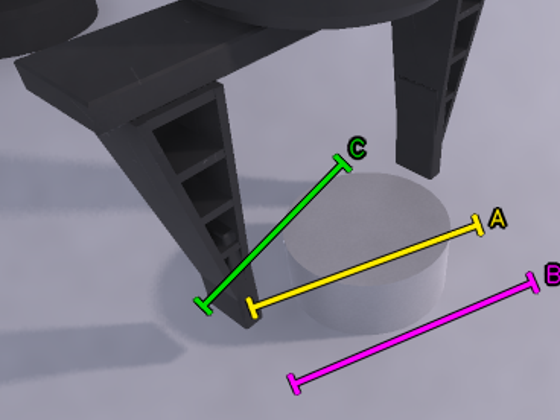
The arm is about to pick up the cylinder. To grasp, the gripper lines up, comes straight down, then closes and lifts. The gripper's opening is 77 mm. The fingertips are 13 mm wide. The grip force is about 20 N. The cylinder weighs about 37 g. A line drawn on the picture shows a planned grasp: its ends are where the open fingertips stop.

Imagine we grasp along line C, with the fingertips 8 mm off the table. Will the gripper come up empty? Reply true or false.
true
